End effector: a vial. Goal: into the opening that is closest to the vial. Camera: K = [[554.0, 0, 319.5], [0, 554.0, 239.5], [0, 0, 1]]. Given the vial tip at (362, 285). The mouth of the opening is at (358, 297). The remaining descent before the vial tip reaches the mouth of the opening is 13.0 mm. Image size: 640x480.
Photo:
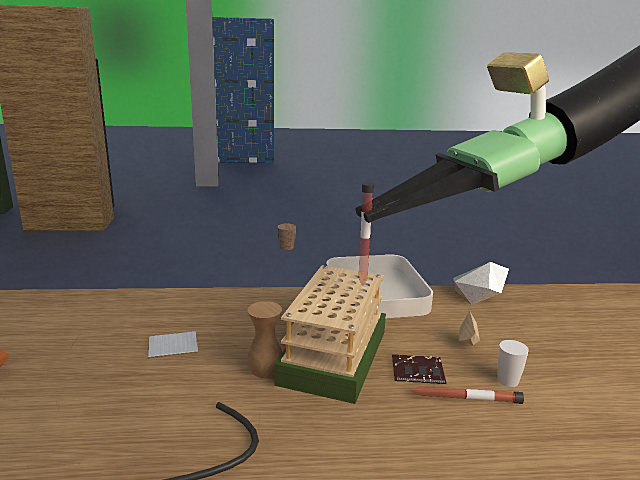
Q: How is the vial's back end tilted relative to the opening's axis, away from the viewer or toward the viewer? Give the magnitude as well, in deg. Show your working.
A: If it were straight, the vial would be seen about 64° from end-on
It's seen about 65° from end-on
Its back end leans 65 - 64 = 1° away from the viewer, so its tip points toward the viewer
So: Away, 1°
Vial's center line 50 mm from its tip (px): (365, 238)
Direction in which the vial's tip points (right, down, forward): [-0.02, 0.93, 0.36]
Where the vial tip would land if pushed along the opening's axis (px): (361, 297)
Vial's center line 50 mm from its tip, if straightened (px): (365, 238)
